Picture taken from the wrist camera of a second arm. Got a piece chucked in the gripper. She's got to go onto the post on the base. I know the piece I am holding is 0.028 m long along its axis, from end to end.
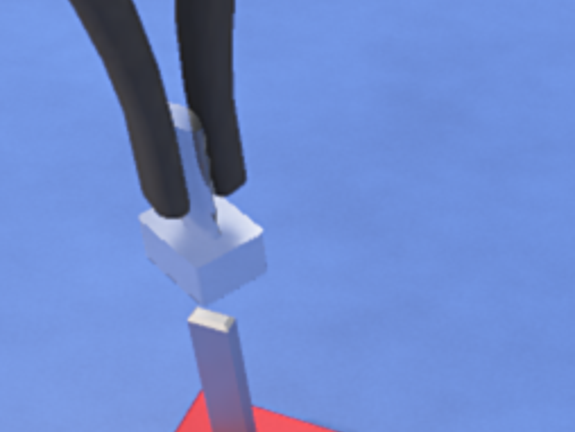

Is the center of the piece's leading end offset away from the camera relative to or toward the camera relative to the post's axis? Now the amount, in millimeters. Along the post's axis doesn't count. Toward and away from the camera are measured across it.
1.3 mm away

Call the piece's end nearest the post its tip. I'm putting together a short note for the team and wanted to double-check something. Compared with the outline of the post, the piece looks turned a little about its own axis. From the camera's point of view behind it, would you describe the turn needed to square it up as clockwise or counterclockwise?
Counterclockwise

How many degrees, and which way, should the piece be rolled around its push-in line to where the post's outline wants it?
28° counterclockwise.

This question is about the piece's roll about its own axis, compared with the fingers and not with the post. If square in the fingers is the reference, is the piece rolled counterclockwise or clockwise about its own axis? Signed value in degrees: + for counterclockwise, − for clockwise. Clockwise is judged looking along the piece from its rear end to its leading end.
8

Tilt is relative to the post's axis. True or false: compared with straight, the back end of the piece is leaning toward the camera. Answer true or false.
false
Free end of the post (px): (210, 315)
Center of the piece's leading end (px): (206, 264)
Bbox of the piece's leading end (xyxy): [144, 220, 270, 309]
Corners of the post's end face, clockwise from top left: (197, 307), (228, 316), (224, 323), (192, 314)
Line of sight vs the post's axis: 43 degrees
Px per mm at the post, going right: 6.2
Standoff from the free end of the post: 10.5 mm
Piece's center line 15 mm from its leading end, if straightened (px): (192, 195)
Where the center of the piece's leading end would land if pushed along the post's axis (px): (215, 308)
